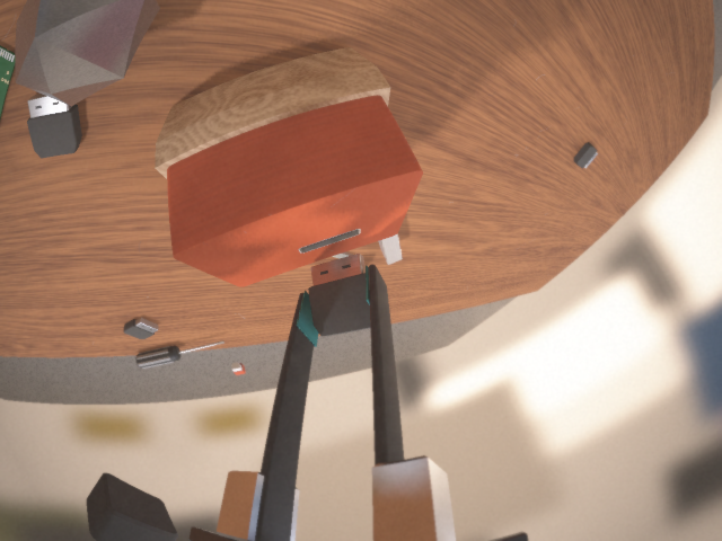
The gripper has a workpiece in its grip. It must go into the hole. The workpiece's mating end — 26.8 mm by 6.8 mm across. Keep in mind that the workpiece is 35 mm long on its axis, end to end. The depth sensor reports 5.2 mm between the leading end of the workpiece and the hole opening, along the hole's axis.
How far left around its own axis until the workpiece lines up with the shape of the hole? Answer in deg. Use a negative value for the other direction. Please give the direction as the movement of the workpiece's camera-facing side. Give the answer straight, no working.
-20

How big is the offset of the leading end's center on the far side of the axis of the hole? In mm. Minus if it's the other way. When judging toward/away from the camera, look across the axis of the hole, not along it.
+18

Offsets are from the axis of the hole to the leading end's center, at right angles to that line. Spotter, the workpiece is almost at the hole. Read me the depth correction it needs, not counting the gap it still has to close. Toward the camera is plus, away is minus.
+18 mm

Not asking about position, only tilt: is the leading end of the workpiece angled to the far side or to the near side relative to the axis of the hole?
far side

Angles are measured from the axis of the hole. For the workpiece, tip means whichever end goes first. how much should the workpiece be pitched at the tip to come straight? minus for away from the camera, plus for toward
+3°
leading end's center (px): [336, 261]
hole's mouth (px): [329, 241]
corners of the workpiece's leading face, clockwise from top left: [309, 267], [359, 252], [363, 256], [315, 269]
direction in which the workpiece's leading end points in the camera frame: [-0.17, -0.95, 0.26]
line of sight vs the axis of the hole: 71 degrees
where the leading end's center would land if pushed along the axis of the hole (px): [333, 252]
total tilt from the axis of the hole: 10 degrees
